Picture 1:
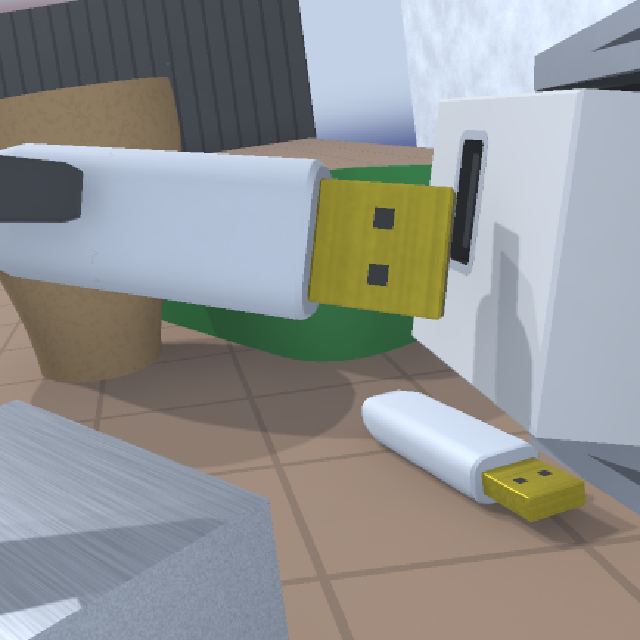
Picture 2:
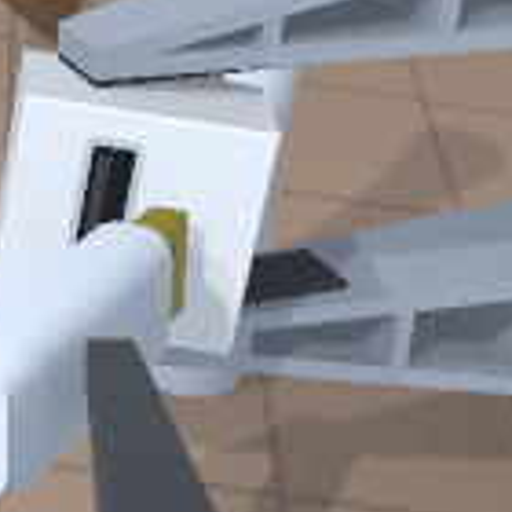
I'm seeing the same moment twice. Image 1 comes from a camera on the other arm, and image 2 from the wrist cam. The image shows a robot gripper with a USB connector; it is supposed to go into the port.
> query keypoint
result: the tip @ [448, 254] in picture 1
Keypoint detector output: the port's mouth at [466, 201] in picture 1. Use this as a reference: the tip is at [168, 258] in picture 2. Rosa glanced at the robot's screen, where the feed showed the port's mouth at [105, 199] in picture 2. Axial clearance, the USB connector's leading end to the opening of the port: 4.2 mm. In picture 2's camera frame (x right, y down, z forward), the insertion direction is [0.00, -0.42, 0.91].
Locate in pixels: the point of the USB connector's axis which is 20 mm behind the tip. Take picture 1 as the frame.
[240, 232]

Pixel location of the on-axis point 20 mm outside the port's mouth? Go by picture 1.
[267, 187]

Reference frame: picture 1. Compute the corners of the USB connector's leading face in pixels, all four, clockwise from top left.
[454, 187], [456, 192], [443, 318], [440, 320]

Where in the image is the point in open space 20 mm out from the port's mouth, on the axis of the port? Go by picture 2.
[115, 265]

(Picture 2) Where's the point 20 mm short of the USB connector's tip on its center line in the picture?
[102, 316]

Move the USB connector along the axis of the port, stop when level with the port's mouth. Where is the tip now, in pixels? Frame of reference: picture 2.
[165, 244]

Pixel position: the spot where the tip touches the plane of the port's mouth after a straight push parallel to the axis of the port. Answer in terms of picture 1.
[494, 257]

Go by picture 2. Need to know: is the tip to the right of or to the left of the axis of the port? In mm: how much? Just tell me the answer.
right, 5.8 mm

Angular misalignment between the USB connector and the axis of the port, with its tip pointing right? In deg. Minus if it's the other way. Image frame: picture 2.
24

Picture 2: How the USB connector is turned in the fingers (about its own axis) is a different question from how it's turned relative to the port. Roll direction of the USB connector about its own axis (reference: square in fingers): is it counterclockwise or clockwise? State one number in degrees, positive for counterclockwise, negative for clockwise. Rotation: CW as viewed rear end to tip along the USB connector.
-1

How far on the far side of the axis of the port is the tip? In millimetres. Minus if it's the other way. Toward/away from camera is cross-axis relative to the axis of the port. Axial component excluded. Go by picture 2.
6.8

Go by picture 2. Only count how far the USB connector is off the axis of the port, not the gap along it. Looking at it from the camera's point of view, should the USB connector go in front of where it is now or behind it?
front

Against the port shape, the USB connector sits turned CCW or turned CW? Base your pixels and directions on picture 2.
CCW

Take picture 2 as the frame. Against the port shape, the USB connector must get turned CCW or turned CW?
CW

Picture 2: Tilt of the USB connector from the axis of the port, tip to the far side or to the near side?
far side
